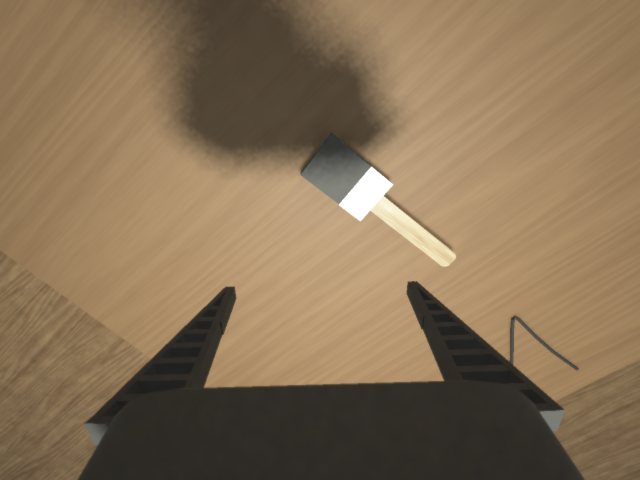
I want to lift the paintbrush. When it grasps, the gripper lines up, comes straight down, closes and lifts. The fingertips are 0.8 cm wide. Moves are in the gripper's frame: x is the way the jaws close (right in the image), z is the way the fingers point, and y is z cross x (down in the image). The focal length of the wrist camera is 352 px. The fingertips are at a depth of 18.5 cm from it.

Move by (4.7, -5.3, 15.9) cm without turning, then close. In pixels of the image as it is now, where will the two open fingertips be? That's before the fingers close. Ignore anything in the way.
(318, 138) and (421, 135)

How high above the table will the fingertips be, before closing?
0.6 cm

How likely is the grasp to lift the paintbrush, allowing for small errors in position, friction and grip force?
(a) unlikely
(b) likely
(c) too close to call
a

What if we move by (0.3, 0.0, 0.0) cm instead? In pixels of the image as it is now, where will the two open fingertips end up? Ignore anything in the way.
(241, 292) and (412, 287)

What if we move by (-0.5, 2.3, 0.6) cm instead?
(234, 320) and (392, 316)

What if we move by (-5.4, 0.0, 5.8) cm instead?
(173, 246) and (306, 243)

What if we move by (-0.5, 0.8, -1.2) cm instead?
(222, 318) and (400, 313)
